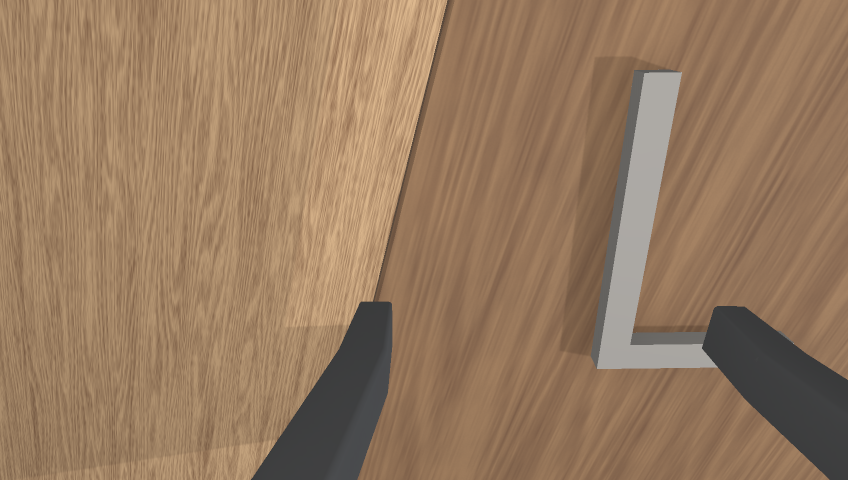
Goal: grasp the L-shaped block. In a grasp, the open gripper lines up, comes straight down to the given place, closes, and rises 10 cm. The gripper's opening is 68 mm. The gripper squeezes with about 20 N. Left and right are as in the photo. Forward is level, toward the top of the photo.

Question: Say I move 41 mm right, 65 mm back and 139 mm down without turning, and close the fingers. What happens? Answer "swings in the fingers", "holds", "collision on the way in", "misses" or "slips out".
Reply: collision on the way in
